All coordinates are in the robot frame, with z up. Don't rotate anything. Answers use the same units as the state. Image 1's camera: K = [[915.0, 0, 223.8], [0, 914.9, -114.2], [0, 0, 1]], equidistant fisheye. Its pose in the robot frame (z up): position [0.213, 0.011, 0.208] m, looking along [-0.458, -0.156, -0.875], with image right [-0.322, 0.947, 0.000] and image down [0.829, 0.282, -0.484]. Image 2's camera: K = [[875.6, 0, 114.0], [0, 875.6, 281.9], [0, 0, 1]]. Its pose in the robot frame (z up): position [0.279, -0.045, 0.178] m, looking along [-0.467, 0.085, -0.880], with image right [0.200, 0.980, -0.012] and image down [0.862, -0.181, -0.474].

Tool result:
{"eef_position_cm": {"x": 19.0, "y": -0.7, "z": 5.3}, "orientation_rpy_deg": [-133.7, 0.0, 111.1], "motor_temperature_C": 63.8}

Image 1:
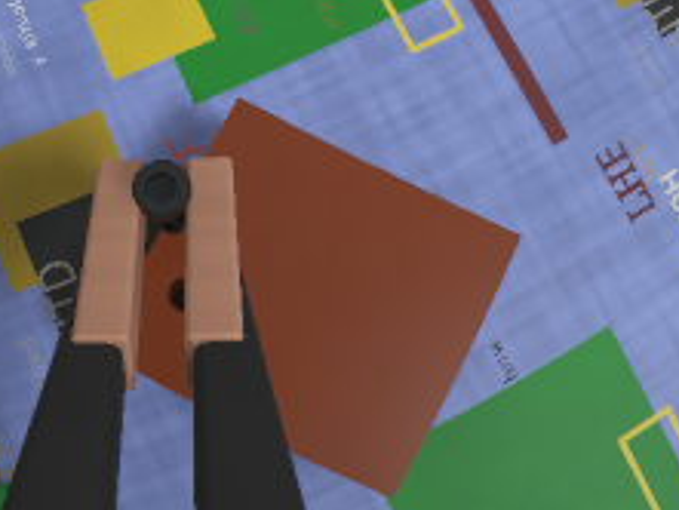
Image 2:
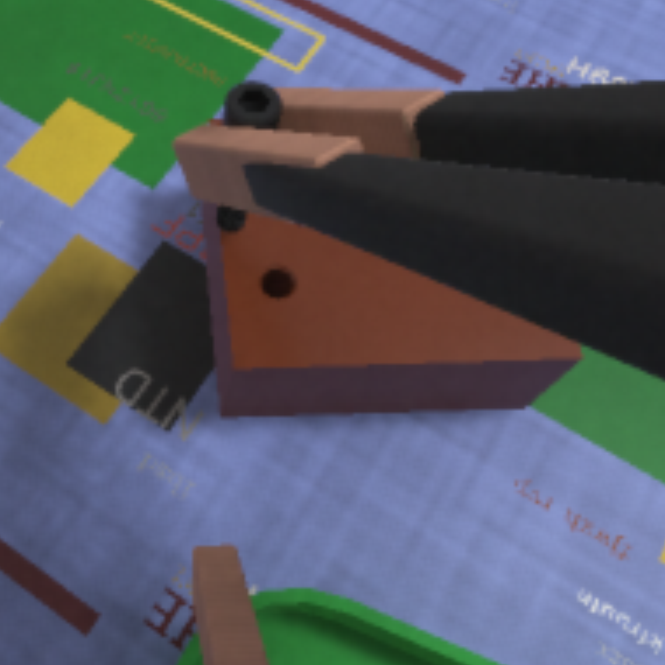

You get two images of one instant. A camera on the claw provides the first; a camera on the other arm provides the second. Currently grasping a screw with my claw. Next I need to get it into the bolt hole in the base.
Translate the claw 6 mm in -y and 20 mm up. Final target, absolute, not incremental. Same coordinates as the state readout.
{"x": 19.0, "y": -1.3, "z": 7.3}
